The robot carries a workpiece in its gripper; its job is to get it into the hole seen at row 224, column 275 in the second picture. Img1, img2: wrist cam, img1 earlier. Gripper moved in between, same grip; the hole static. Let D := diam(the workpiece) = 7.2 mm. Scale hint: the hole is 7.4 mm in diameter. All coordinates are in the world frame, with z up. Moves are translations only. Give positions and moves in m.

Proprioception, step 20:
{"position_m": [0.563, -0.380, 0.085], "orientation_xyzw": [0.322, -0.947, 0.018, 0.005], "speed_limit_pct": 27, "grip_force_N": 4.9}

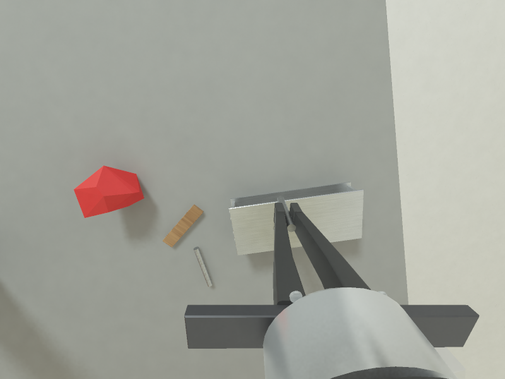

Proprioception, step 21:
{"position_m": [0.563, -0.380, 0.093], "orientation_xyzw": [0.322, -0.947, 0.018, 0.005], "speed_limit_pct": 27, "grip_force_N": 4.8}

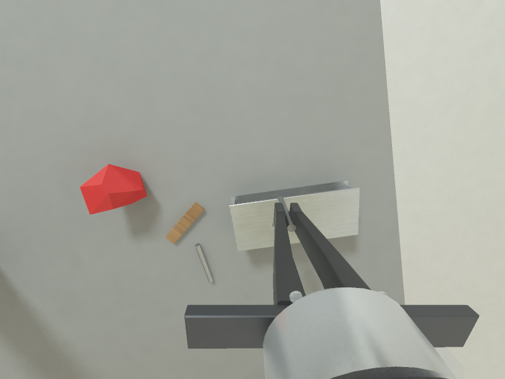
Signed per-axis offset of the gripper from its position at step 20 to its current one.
[0.000, 0.000, 0.008]
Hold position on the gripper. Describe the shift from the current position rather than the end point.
[0.000, 0.000, 0.000]
